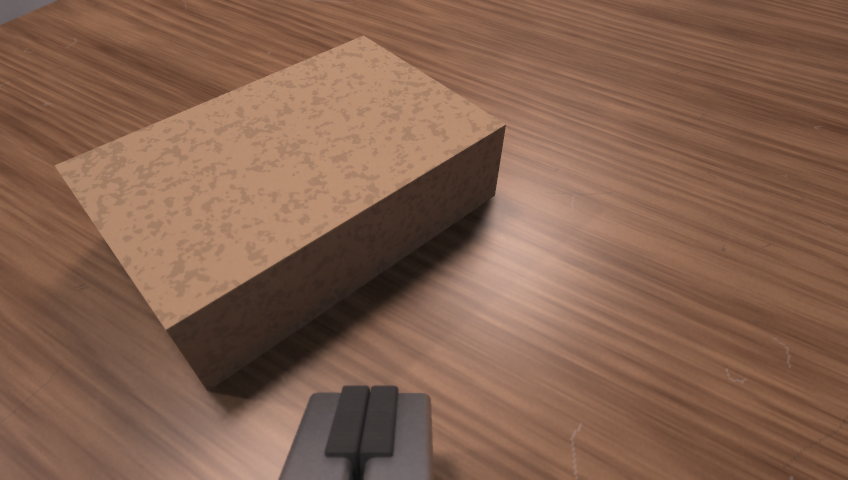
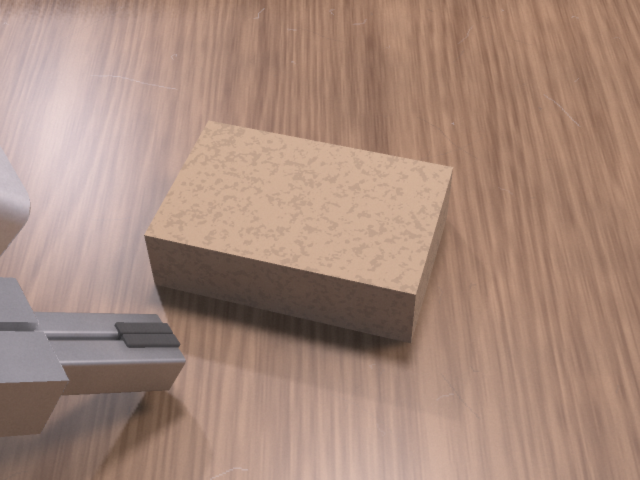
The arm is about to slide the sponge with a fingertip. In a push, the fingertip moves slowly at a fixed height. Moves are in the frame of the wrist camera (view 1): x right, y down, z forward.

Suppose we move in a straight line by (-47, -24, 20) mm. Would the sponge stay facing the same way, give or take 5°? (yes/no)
no

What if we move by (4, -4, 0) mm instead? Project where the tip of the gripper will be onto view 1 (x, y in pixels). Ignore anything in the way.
(389, 405)

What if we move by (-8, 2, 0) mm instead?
(334, 434)
